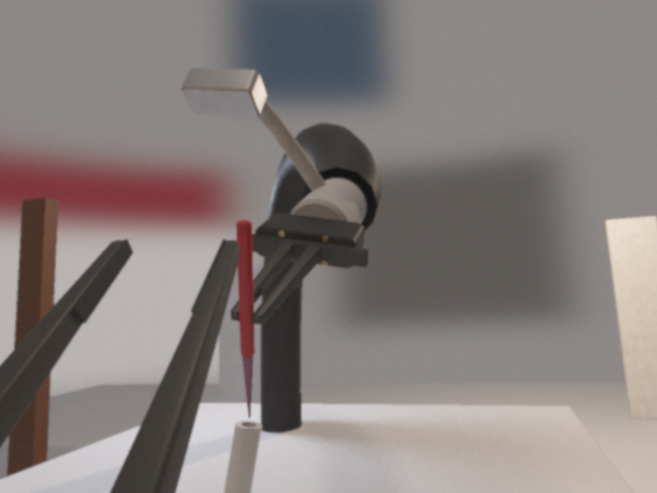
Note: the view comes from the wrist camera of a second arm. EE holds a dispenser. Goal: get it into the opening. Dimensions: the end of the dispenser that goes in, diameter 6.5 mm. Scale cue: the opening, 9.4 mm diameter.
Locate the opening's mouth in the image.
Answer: x=248, y=424

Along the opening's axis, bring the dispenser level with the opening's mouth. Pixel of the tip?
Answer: x=248, y=425

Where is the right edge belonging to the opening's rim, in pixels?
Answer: x=256, y=425

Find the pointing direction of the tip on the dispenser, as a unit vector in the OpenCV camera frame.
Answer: [-0.05, 0.95, 0.30]

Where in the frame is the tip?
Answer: x=249, y=417

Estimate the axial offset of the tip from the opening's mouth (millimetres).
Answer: 4.4 mm

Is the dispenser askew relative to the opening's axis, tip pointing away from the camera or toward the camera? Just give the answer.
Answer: Away

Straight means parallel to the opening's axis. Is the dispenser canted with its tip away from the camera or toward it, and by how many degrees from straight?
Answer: Tip away from the camera, 23°
